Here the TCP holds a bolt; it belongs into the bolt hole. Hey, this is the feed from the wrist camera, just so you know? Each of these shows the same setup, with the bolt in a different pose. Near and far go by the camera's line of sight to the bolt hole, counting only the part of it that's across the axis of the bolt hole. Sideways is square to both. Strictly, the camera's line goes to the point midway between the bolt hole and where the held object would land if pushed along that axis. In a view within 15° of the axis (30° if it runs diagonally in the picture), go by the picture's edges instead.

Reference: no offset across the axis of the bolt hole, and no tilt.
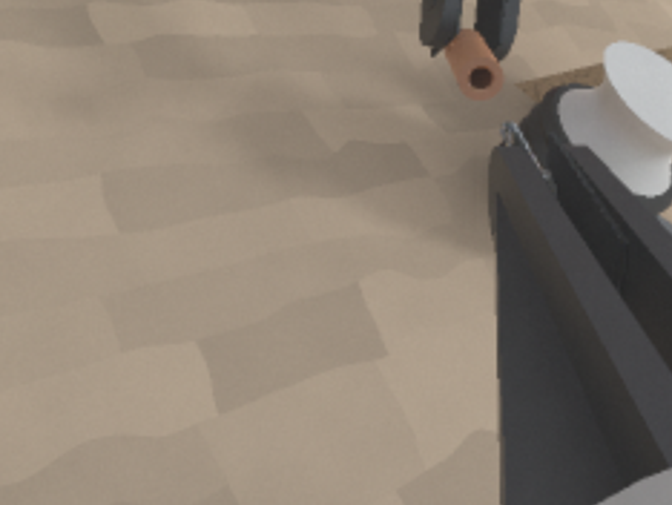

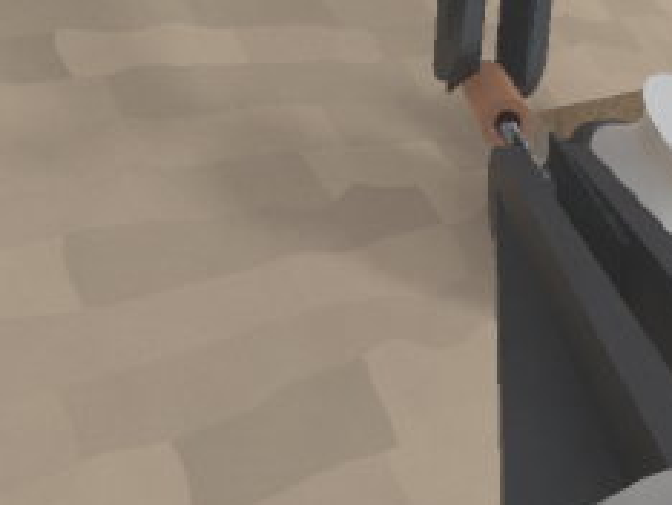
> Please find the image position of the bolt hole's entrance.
[507, 124]

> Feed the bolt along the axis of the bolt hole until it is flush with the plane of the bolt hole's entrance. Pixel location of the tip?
[505, 124]

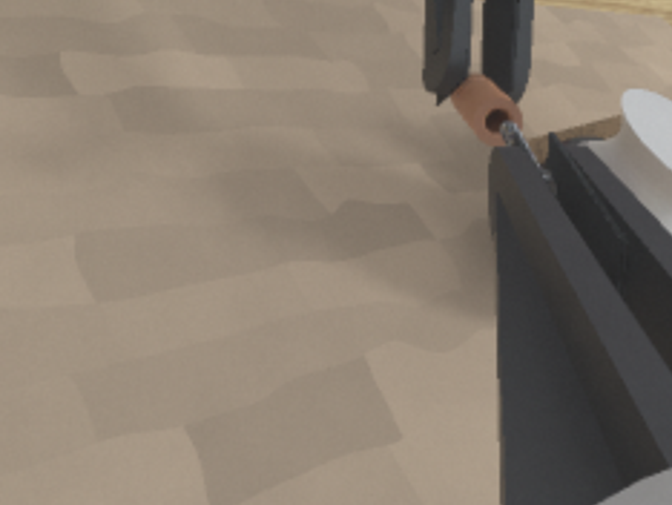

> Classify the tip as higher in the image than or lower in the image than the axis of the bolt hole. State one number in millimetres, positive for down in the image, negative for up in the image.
-1

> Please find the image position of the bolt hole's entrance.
[498, 122]

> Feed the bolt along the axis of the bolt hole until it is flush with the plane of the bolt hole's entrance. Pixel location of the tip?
[493, 114]

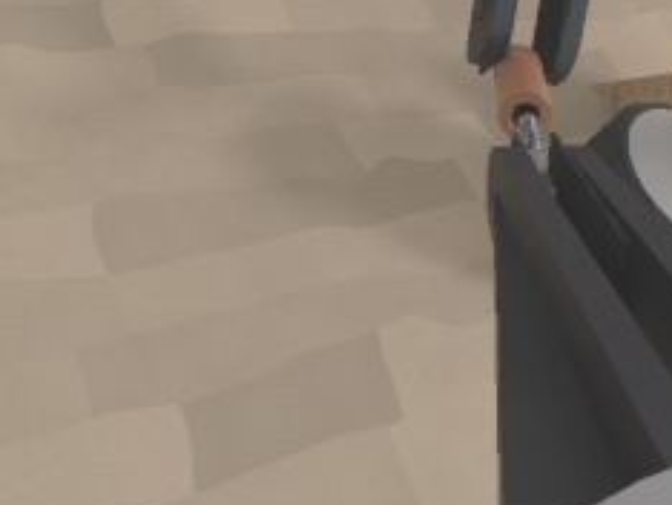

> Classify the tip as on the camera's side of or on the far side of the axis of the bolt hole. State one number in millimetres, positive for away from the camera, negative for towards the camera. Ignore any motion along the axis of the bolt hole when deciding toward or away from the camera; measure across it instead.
0

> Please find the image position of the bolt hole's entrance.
[525, 117]

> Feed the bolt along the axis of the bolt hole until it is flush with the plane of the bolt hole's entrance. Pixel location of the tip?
[526, 117]

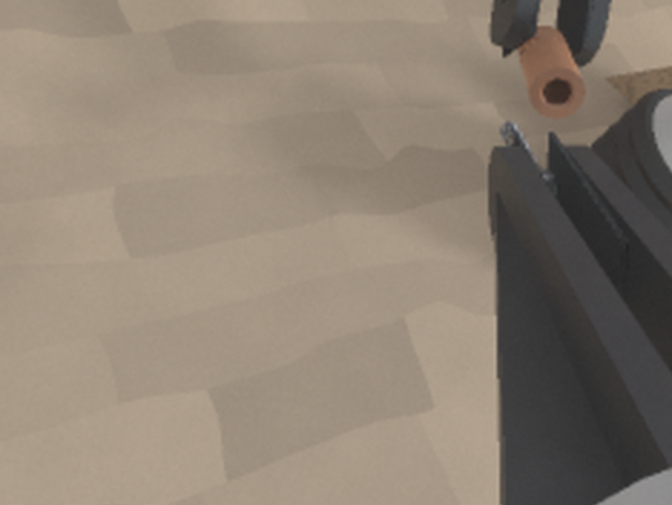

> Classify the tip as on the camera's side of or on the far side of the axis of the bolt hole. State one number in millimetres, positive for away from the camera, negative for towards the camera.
+3

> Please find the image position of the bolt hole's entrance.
[557, 93]

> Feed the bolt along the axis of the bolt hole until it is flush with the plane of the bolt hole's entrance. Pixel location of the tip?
[507, 125]

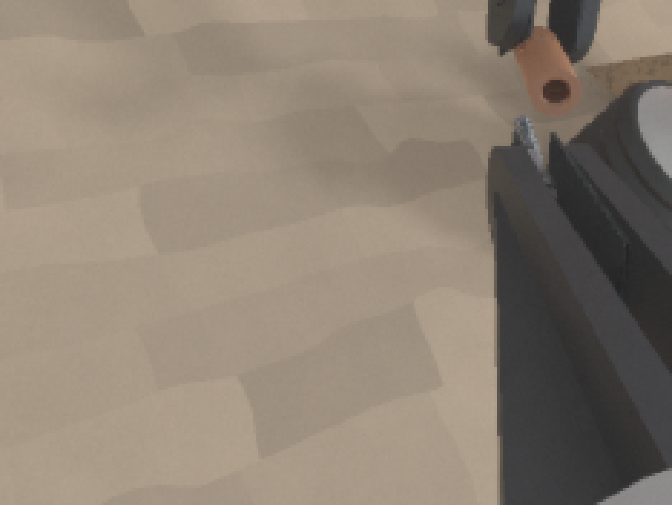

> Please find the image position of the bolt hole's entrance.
[555, 92]

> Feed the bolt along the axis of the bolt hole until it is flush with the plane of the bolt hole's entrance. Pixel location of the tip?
[513, 95]

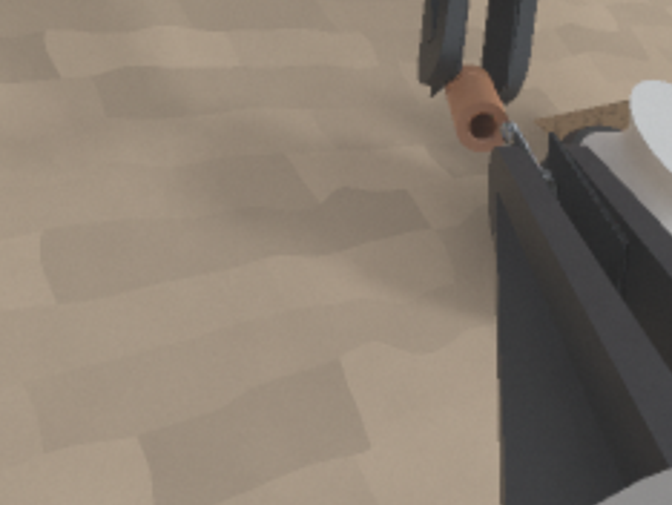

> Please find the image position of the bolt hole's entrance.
[482, 127]

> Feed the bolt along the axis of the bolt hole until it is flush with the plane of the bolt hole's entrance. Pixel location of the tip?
[507, 126]

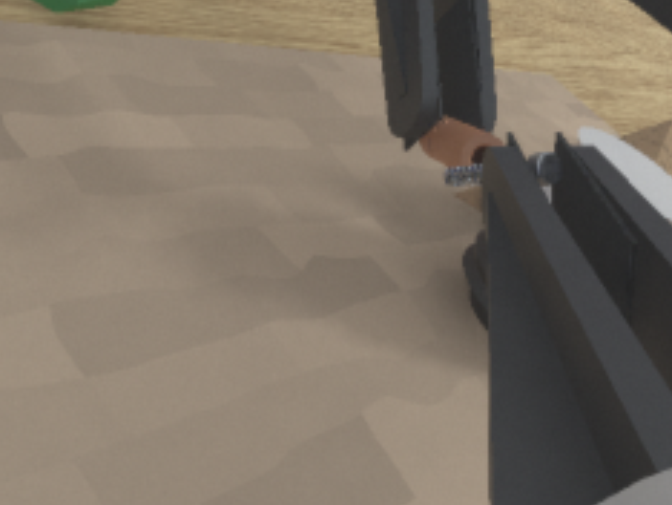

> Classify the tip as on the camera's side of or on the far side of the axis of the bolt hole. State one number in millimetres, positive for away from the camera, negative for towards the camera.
-8

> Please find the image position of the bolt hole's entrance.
[484, 158]

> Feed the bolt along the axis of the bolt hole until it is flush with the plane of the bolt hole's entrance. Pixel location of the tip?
[432, 166]
